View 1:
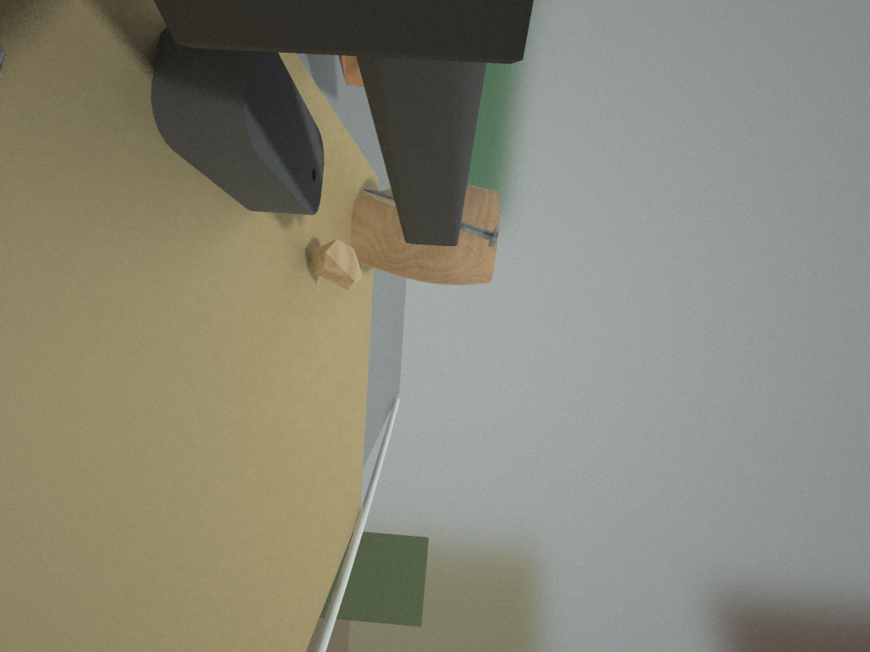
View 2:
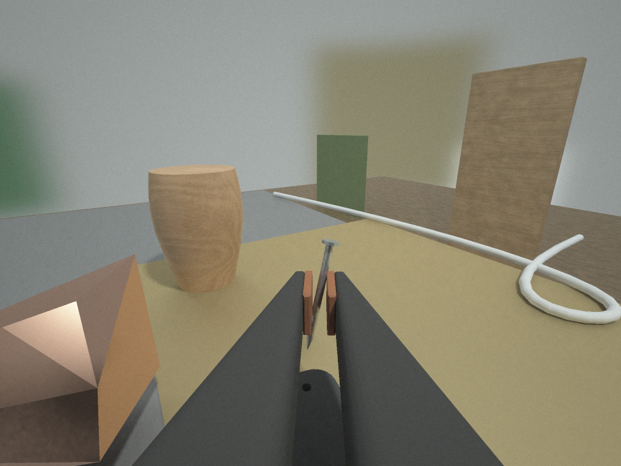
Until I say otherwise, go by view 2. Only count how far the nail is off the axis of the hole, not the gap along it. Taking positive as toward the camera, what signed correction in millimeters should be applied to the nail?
+4 mm
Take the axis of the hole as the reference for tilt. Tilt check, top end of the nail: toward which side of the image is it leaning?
Right
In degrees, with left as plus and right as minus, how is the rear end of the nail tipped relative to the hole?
-12°
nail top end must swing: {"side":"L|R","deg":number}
{"side":"L","deg":12}
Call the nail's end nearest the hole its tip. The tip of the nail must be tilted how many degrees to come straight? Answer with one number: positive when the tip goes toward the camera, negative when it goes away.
-10°
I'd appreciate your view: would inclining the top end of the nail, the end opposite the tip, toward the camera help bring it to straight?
Yes
